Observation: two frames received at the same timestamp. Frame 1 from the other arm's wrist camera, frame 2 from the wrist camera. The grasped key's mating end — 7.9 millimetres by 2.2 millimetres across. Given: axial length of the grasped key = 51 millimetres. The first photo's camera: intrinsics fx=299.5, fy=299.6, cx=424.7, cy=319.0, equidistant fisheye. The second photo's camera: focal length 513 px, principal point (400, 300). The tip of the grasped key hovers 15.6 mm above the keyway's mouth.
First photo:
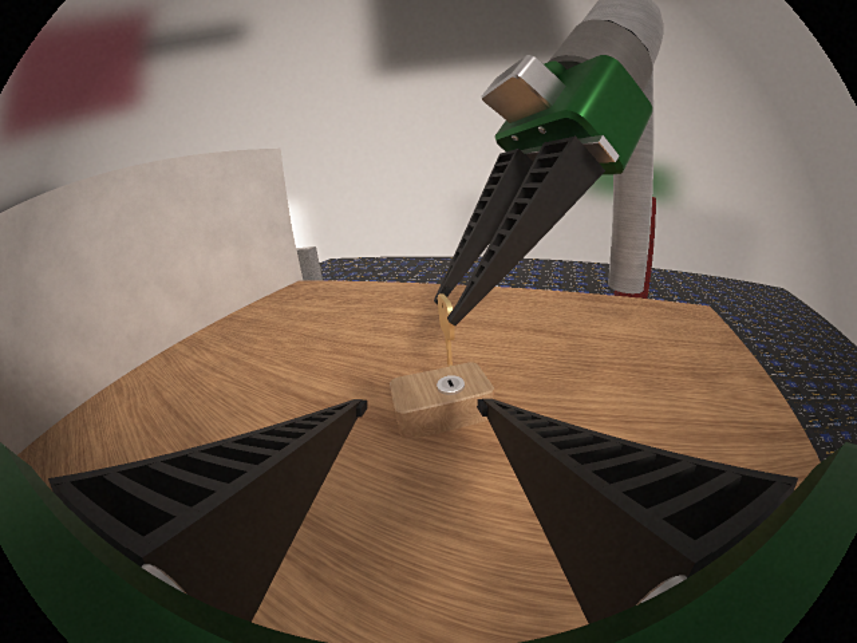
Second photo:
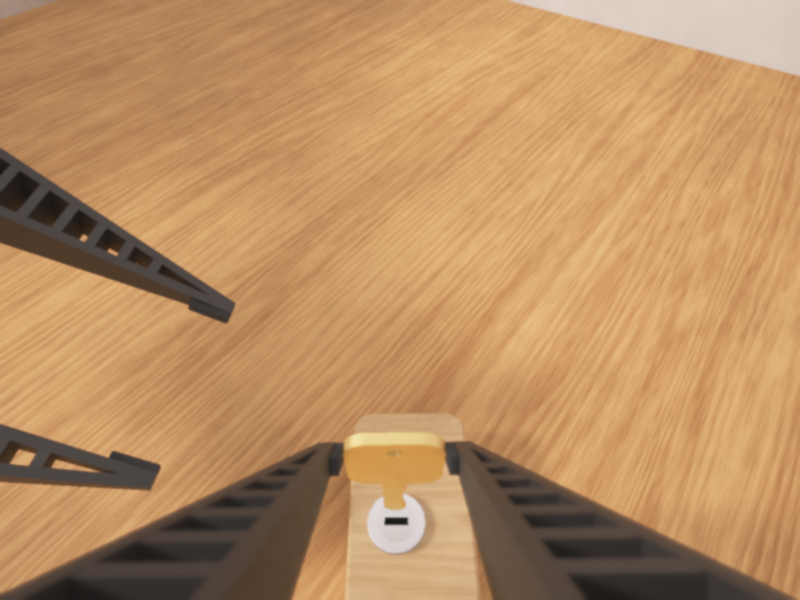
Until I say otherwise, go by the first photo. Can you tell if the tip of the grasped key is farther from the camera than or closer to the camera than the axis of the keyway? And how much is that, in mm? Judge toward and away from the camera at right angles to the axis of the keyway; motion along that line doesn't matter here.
0.1 mm farther
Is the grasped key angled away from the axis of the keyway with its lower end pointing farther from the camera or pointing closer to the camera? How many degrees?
0°
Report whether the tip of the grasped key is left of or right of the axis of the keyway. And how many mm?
0.3 mm right
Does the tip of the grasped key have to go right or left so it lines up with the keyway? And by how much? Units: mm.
0.3 mm left
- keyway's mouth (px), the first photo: (450, 383)
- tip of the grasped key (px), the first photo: (449, 365)
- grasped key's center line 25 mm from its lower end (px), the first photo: (447, 334)
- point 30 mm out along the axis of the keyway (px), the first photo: (447, 348)
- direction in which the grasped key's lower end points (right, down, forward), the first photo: [0.10, 0.91, 0.41]
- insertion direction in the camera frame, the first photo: [0.10, 0.91, 0.41]
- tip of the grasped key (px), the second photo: (396, 507)
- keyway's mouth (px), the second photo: (396, 521)
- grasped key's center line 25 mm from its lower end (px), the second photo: (395, 478)
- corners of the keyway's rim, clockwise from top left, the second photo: (384, 517), (408, 516), (408, 525), (384, 525)
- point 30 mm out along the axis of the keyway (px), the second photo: (395, 490)
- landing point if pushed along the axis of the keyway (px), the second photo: (396, 522)
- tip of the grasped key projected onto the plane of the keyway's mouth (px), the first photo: (450, 383)
